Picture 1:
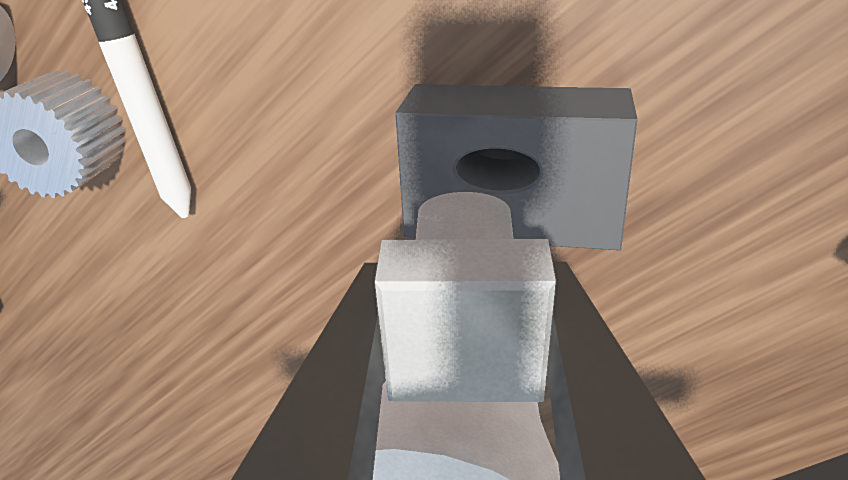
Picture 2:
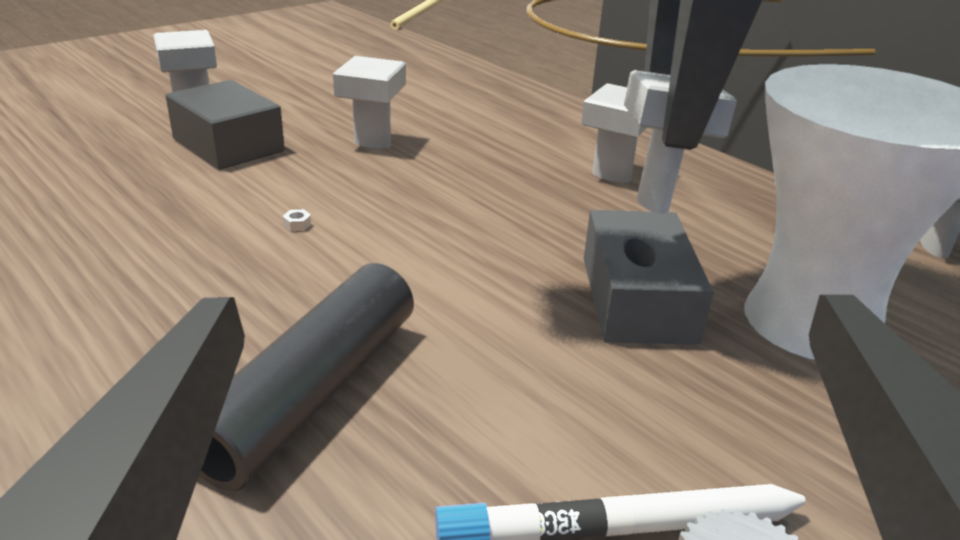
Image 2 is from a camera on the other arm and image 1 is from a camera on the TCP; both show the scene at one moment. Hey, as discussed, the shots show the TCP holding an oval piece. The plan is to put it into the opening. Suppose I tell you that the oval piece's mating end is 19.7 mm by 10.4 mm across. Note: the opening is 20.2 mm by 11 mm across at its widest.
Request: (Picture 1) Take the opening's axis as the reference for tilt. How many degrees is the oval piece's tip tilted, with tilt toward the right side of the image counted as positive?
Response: -9.6°
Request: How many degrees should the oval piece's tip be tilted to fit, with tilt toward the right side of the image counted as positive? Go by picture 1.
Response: 9.6°
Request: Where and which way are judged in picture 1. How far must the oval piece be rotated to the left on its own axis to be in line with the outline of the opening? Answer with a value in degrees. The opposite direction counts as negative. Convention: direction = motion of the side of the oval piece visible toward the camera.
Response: 0.9
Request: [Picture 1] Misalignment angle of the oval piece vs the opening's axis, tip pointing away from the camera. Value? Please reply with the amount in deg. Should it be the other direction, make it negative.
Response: -3.5
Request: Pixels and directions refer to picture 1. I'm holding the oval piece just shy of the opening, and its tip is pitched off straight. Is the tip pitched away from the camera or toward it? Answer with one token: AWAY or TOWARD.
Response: TOWARD
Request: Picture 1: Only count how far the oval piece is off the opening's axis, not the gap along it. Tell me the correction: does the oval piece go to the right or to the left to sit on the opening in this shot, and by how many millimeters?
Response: To the right, 4.6 millimeters
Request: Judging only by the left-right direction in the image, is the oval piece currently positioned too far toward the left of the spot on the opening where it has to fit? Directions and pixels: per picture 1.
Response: Yes
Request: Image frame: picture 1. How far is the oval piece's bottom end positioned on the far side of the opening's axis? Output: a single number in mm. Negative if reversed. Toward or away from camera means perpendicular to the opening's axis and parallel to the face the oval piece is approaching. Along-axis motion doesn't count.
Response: 1.3
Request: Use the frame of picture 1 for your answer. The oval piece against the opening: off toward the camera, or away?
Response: away
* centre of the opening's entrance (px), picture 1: (497, 171)
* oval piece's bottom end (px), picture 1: (464, 212)
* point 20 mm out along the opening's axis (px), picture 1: (487, 209)
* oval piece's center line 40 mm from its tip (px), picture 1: (465, 348)
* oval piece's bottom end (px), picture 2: (652, 203)
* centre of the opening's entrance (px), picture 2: (640, 250)
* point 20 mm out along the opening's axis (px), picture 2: (648, 200)
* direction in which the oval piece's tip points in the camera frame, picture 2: [-0.14, 0.91, 0.40]
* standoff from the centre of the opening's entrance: 21.5 mm
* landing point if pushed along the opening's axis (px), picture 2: (643, 258)
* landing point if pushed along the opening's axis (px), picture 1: (477, 170)
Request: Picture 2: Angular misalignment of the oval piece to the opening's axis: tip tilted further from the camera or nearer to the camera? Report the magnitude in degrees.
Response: nearer, 9.7°
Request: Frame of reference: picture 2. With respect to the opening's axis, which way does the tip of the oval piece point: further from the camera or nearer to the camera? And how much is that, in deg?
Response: nearer, 9.7°
